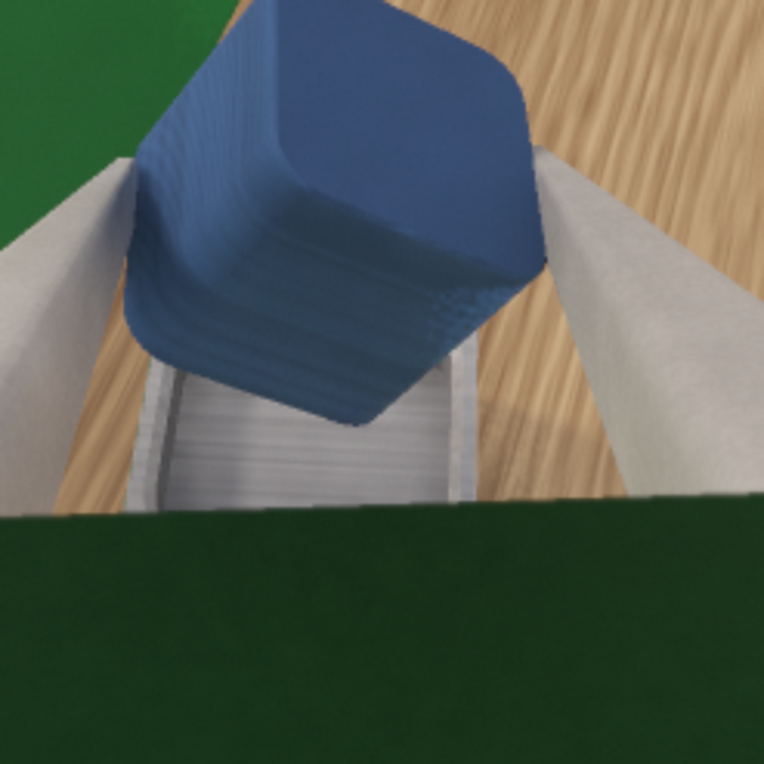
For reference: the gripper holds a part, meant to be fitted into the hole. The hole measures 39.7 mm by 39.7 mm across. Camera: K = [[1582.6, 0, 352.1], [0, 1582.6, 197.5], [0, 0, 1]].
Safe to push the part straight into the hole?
Not yet. Swing the part's top 33° left, pivoting on its bottom. Roll it 5° clockwise, as seen from its top. Move the part 5 mm right. Then push it straight in.

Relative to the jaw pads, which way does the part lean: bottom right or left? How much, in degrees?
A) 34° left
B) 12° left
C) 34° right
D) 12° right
A

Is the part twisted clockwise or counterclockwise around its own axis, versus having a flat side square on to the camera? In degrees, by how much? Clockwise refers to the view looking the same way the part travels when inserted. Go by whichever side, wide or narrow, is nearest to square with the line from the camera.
32° counterclockwise
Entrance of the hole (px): (308, 419)
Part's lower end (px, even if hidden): (257, 278)
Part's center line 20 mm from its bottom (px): (345, 184)
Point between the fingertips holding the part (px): (331, 175)
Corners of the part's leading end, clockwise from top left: (139, 126), (368, 220), (380, 436), (121, 349)
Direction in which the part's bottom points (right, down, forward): [-0.55, 0.57, 0.61]
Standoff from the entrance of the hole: 33 mm
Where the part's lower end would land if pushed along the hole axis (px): (269, 426)
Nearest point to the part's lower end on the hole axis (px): (301, 271)
